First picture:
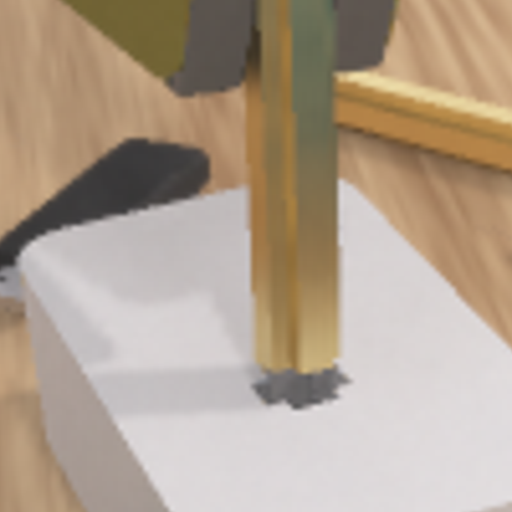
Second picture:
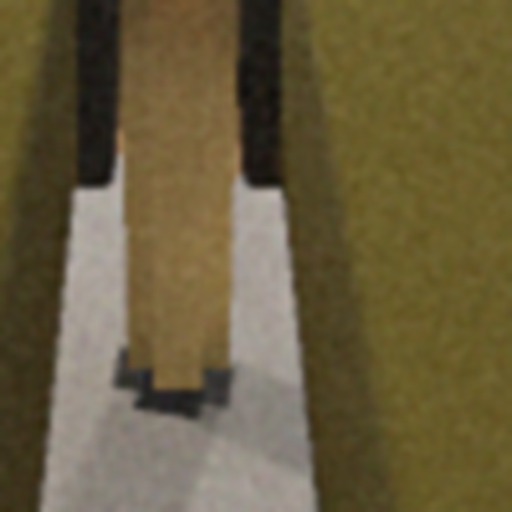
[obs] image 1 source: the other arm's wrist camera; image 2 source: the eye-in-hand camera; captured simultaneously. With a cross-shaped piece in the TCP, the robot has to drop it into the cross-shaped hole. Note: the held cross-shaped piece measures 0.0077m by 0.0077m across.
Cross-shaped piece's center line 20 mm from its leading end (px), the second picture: [178, 161]
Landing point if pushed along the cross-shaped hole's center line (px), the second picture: [174, 377]
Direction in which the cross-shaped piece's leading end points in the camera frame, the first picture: [0.03, 0.91, 0.42]
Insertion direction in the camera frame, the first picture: [0.07, 0.81, 0.58]
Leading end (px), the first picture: [298, 359]

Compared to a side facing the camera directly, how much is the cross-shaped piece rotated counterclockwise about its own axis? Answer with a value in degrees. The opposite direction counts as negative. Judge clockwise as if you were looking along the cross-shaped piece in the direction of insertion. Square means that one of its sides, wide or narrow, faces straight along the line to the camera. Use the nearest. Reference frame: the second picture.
0.0
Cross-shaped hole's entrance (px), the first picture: [300, 382]
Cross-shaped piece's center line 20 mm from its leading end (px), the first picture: [292, 157]

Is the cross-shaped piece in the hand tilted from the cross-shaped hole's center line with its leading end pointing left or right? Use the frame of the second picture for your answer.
Right

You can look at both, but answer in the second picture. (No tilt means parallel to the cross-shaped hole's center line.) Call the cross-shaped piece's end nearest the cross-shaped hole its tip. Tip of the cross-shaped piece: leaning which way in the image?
Right

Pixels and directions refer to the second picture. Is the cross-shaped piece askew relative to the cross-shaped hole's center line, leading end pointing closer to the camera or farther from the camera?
Farther

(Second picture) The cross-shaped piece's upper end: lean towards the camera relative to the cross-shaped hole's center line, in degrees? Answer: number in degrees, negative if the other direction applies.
+9.0
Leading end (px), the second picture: [178, 351]
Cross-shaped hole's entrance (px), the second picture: [174, 376]
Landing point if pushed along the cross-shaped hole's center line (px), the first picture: [300, 382]
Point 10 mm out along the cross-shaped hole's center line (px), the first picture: [293, 292]

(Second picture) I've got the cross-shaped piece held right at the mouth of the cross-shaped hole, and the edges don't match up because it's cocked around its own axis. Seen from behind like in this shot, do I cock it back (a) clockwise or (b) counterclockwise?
a

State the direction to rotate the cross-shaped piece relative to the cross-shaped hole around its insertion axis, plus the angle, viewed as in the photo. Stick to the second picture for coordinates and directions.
clockwise, 8.2°
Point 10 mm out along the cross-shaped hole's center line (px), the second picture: [191, 275]
